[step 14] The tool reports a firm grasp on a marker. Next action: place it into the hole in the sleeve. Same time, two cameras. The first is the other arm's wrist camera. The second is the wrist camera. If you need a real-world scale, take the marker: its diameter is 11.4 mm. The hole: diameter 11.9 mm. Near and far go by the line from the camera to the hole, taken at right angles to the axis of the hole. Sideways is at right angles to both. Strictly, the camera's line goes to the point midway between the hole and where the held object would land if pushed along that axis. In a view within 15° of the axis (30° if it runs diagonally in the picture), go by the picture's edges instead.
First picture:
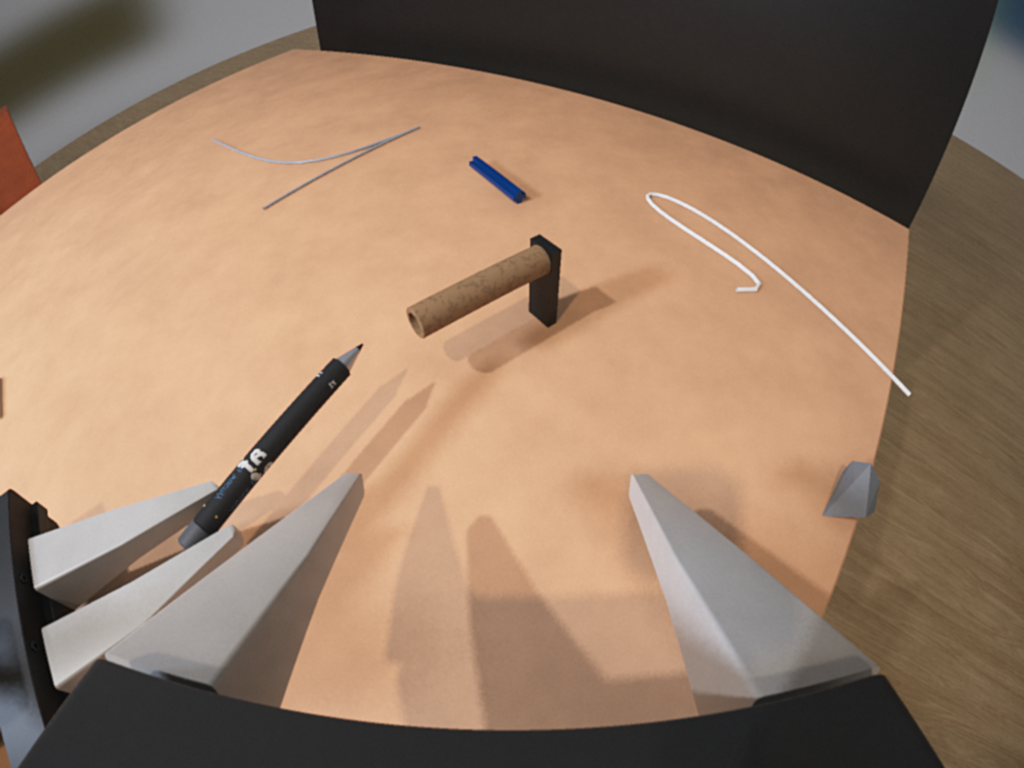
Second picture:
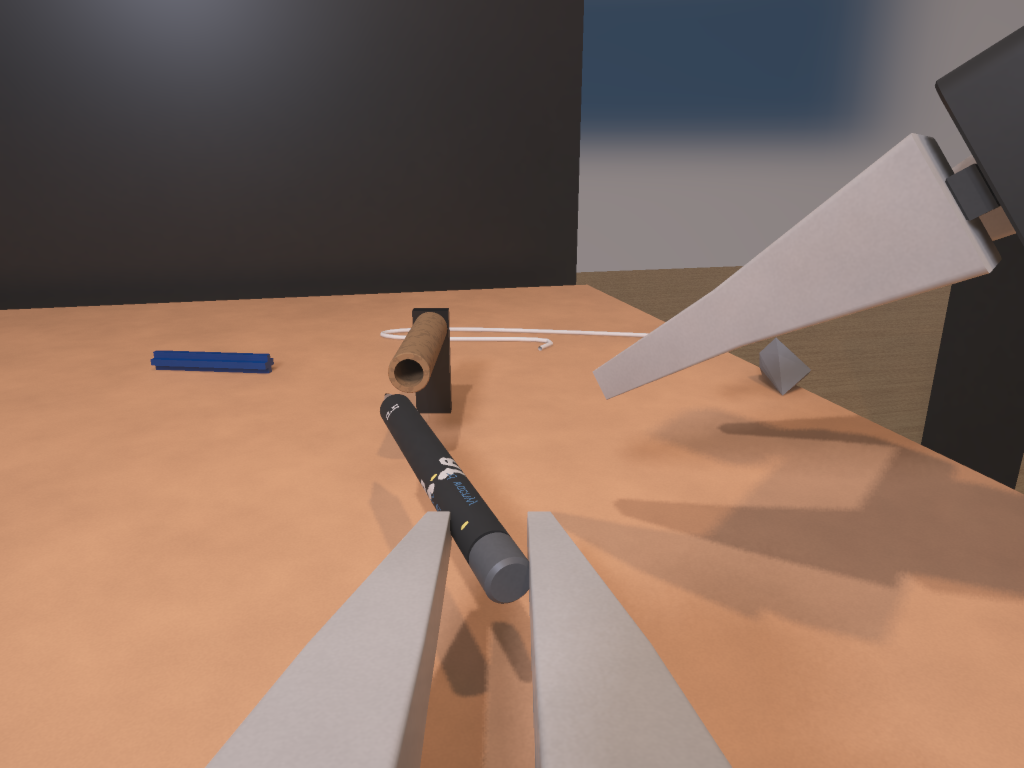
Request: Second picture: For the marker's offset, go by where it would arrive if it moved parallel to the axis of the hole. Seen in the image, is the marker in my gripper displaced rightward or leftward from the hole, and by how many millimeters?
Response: Leftward, 3.9 mm

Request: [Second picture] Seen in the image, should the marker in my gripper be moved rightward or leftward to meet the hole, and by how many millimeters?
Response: Rightward, 3.9 mm

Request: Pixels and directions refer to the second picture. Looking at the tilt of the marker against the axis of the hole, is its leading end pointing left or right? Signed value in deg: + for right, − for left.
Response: -20

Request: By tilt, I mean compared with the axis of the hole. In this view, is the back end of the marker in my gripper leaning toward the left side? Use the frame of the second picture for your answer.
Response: No

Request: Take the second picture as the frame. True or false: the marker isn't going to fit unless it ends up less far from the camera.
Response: True

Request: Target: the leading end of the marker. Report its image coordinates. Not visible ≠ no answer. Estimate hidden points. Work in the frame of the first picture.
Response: (362,344)

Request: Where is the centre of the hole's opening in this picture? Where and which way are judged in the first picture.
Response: (414,323)

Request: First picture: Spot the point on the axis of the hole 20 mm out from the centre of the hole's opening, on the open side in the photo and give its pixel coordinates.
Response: (378,342)

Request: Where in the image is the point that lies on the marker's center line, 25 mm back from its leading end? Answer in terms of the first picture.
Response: (328,380)

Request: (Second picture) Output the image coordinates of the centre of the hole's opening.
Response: (408,373)

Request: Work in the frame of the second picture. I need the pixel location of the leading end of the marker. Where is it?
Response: (386,394)

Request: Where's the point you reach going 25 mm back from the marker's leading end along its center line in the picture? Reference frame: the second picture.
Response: (402,418)

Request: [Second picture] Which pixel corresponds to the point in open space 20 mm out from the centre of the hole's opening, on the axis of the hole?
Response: (401,388)

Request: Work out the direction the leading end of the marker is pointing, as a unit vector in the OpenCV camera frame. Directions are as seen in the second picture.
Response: [-0.37, -0.31, 0.87]

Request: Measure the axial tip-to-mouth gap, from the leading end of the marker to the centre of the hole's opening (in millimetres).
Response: 26.7

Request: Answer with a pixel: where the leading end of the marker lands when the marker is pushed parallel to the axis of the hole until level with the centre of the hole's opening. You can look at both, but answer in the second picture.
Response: (397,373)

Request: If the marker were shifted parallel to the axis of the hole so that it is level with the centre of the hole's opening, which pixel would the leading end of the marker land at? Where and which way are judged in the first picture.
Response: (410,318)

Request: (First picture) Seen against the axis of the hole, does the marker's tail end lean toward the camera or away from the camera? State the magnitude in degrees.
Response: 14° toward

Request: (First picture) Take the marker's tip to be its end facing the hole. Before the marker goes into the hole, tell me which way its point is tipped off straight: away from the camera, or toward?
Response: Away
